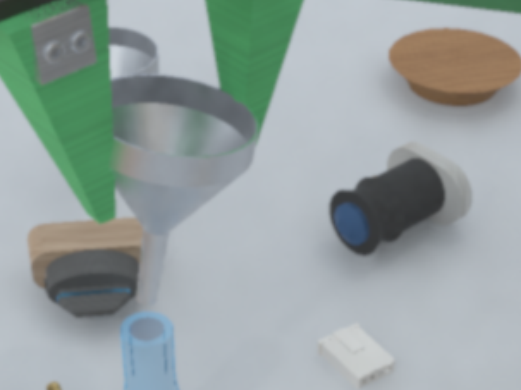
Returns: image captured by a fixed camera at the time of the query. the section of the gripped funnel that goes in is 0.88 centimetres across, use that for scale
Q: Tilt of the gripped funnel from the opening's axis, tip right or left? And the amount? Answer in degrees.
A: left, 10 degrees
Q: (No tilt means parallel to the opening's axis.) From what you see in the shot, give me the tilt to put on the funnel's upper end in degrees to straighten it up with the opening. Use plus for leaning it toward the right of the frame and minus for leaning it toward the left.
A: -10°
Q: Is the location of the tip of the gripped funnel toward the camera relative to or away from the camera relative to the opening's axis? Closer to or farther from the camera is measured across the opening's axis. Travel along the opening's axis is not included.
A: away
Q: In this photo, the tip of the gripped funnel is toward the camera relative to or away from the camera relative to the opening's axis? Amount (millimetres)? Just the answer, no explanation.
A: away, 2.3 mm
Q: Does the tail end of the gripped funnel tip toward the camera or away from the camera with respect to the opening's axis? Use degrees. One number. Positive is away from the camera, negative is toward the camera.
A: 3
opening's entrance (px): (146, 328)
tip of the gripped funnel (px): (146, 299)
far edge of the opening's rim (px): (146, 317)
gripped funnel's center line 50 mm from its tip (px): (164, 173)
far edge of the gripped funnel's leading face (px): (146, 293)
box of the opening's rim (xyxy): [129, 317, 164, 340]
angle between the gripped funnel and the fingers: 13 degrees
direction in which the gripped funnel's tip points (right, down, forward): [-0.18, 0.80, 0.58]
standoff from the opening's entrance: 11.3 mm
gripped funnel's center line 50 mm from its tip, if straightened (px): (138, 177)
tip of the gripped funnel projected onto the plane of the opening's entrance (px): (148, 324)
